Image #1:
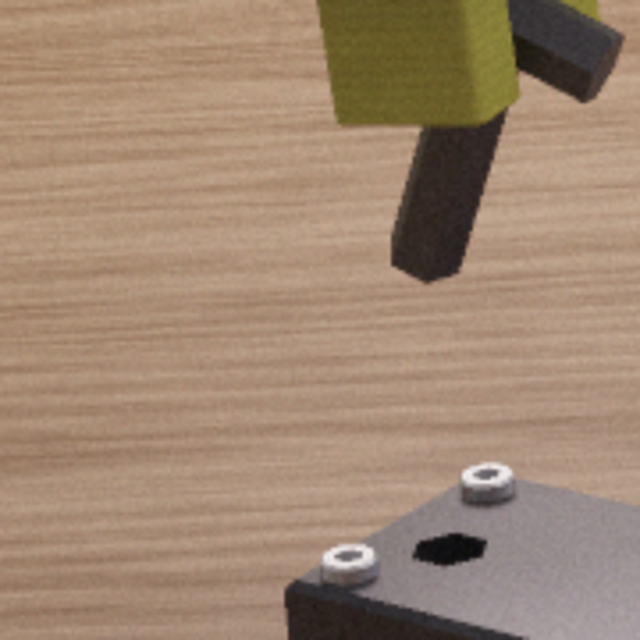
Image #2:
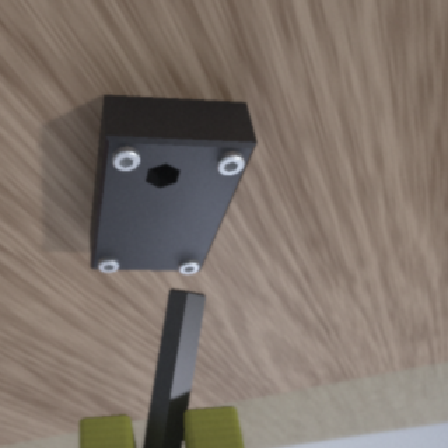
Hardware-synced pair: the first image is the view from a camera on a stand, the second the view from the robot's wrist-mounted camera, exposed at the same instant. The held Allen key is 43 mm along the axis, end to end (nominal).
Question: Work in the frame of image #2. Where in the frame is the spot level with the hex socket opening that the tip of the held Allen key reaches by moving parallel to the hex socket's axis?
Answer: (172, 171)
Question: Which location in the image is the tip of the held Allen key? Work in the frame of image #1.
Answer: (424, 258)
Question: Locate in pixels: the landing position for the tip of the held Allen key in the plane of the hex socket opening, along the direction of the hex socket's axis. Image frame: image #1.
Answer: (448, 539)
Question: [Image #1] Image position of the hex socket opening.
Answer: (449, 549)
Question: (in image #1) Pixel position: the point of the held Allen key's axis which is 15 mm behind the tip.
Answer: (450, 166)
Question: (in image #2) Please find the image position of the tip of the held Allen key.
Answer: (187, 291)
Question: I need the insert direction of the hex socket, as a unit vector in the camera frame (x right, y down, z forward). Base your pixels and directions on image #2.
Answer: [-0.03, -0.83, 0.56]
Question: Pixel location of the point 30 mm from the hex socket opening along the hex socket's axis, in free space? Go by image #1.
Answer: (429, 307)
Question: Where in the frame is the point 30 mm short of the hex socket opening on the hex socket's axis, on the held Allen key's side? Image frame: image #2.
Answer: (174, 276)
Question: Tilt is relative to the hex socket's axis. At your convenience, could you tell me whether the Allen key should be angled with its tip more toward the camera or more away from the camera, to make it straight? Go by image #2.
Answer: Away
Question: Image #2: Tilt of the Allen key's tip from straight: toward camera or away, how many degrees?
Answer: Toward, 25°
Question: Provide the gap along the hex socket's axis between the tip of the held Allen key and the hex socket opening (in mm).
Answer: 34.9 mm
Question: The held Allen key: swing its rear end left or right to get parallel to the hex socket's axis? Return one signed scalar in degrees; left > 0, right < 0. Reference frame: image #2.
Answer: -16
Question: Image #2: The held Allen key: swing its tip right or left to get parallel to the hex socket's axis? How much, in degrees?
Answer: Left, 16 degrees
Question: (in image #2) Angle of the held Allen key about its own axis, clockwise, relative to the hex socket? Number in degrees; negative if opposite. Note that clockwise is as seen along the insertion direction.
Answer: -11
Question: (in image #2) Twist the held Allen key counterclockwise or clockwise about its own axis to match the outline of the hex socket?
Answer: Clockwise
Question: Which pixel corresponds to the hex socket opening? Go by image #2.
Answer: (162, 176)
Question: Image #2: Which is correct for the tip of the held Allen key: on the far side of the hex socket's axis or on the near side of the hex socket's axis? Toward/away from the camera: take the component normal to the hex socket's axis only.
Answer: Near side
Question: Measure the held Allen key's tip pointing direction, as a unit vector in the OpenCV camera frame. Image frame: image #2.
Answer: [0.18, -0.98, 0.11]
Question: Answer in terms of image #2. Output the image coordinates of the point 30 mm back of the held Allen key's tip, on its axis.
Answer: (164, 432)
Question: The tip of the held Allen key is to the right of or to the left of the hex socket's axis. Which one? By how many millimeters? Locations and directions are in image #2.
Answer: Right, 2.5 mm
